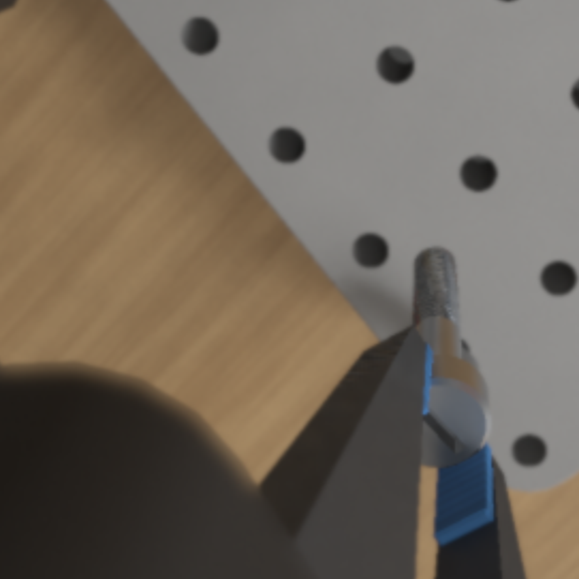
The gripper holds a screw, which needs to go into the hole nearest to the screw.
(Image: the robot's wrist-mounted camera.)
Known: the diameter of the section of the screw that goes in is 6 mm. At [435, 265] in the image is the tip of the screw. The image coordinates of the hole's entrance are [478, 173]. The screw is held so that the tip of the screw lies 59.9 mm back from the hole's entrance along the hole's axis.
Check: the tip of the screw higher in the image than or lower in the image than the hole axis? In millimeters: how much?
3 mm higher
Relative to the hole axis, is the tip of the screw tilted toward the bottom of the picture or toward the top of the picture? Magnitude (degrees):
8° up
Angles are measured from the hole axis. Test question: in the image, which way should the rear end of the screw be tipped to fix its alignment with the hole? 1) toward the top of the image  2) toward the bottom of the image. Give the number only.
1
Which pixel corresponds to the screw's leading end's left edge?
[413, 265]
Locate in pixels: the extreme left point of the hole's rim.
[459, 173]
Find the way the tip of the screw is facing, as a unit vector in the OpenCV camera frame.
[-0.04, -0.35, 0.94]
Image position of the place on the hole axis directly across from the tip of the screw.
[468, 286]
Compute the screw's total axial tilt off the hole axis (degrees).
8
